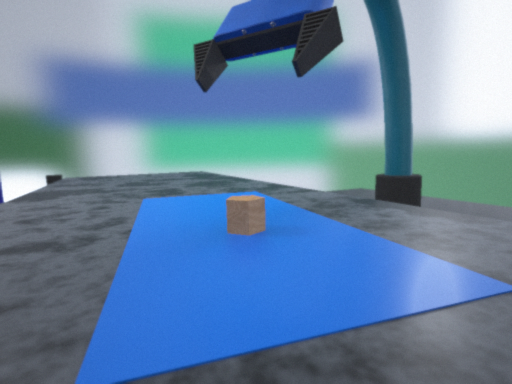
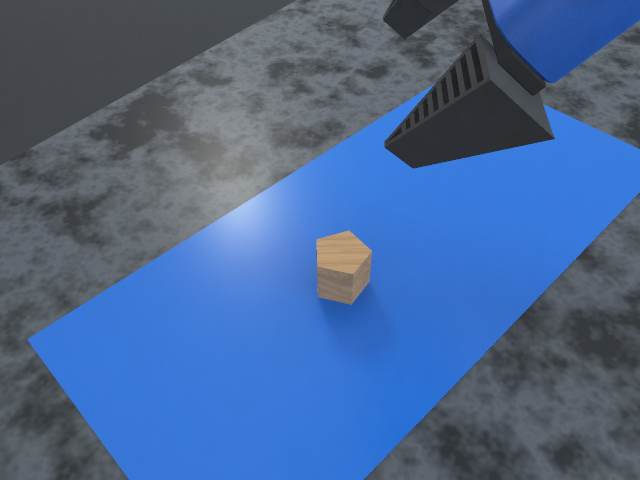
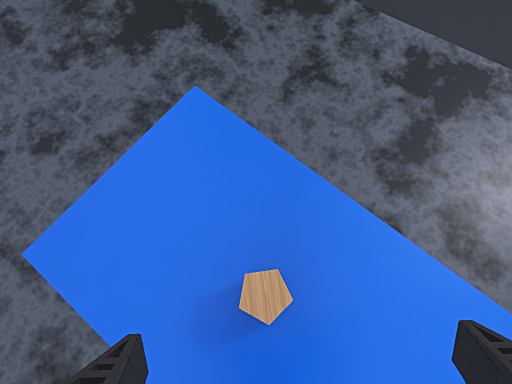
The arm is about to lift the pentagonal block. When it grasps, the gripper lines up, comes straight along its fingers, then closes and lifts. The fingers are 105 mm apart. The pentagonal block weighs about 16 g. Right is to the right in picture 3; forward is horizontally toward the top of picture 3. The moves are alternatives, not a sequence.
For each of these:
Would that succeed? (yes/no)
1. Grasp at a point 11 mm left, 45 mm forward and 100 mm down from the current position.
no
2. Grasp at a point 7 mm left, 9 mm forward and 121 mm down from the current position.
no
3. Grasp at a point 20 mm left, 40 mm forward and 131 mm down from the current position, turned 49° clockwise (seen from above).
yes
